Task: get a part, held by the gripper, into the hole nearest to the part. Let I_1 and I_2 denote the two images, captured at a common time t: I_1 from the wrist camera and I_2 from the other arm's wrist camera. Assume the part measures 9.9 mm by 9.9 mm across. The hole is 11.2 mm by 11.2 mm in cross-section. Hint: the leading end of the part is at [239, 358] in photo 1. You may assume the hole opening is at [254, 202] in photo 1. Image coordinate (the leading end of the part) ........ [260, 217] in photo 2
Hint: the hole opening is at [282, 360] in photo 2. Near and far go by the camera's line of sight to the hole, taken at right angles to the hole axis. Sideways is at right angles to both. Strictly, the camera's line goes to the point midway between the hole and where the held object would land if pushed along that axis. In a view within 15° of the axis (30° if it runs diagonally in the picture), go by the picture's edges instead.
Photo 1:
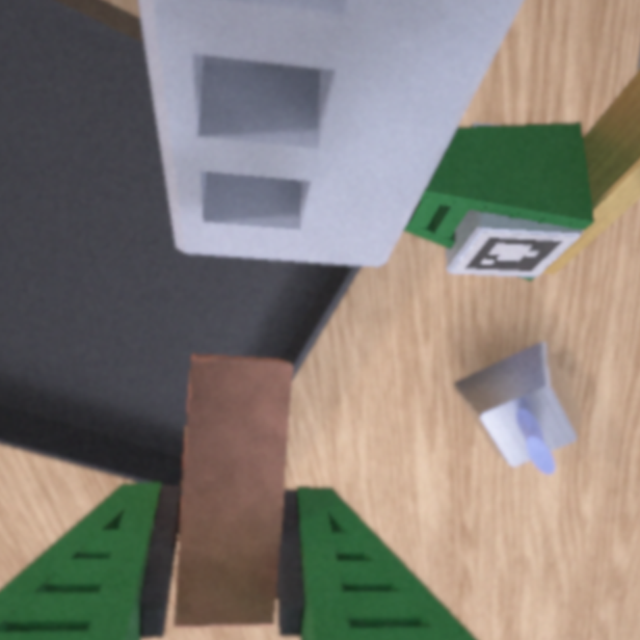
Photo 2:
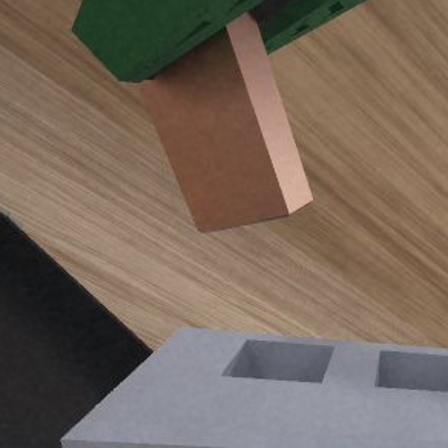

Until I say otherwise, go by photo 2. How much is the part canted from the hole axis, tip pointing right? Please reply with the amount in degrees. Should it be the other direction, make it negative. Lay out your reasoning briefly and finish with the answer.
Tip at [260, 217]
10 mm back along its center line: [225, 121]
If it were straight, that would be at [256, 120]
The difference has a component of 31.9 px left
At about 10.54 px/mm, that's 31.9 / 10.54 = 3.0 mm
Its tail end leans asin(3.0 / 10) = 17° that way, so its tip points right
Final answer: +17
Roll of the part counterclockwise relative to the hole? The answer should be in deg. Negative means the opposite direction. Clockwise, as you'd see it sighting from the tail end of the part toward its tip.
-4
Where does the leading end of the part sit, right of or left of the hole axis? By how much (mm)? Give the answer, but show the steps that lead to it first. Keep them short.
Tip at [260, 217], hole at [282, 360]
Gap along the axis ≈ 17.2 mm
Pushed straight in, it lands at [265, 356]
Its miss has a component of 16.3 px left
Scale that way ≈ 8.6 px/mm
Offset = 16.3 / 8.6 = 1.9 mm
Final answer: 1.9 mm left
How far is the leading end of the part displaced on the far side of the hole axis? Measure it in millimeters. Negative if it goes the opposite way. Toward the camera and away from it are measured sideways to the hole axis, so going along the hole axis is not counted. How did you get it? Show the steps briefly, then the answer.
Photo 2: tip at [260, 217], hole at [282, 360]
Photo 1: tip at [239, 358], hole at [254, 202]
Let g be the gap along the axis, d the offset away from photo 2's camera, and s the offset to the right in photo 2
s ≈ -1.9 mm
In photo 2 it looks 16.1 mm out along the axis: 0.91 g + 0.41 d + 0.01 s = 16.1
In photo 1 it looks -0.7 mm across the axis (right is positive): -0.98 d - 0.22 s = -0.7
Solving: g = 17.2 mm, d = 1.1 mm
Final answer: +1.1
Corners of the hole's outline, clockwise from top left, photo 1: [199, 170], [311, 181], [300, 230], [203, 222]
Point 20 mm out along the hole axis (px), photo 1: [245, 380]
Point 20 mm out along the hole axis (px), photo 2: [278, 194]
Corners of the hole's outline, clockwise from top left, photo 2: [247, 339], [335, 346], [321, 383], [219, 376]
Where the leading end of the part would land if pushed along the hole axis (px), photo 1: [247, 211]
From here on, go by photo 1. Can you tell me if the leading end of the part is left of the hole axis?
Yes
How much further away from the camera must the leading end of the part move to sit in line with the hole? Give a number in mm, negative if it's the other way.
-2.1
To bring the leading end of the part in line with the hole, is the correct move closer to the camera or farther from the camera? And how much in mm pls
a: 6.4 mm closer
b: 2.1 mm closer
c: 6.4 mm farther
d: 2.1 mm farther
b
